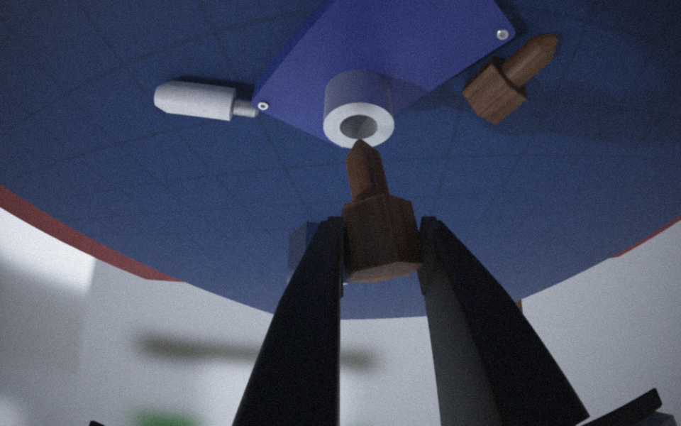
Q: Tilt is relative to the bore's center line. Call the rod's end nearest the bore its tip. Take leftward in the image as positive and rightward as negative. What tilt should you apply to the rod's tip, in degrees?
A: -8°
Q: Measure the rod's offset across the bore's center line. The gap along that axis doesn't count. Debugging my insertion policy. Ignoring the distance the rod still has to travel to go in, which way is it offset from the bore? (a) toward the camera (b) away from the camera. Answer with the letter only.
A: a
